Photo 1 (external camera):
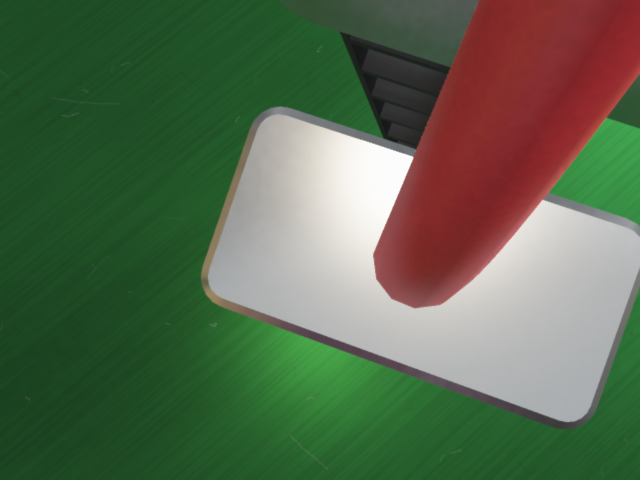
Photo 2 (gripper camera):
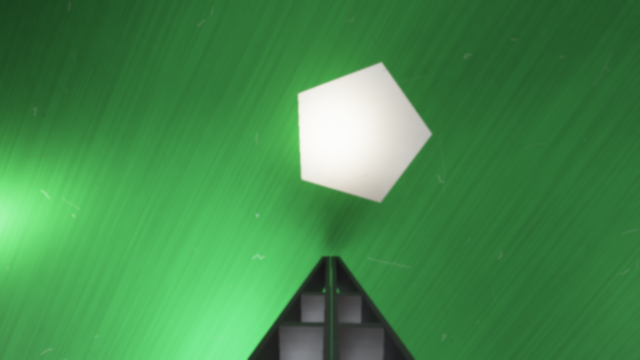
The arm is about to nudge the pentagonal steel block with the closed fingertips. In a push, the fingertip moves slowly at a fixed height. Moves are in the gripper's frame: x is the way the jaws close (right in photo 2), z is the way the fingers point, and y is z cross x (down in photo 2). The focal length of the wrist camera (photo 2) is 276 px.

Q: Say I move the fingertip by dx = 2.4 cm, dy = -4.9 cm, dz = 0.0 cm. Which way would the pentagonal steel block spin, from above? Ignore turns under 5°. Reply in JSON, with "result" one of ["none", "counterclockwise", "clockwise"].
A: {"result": "counterclockwise"}
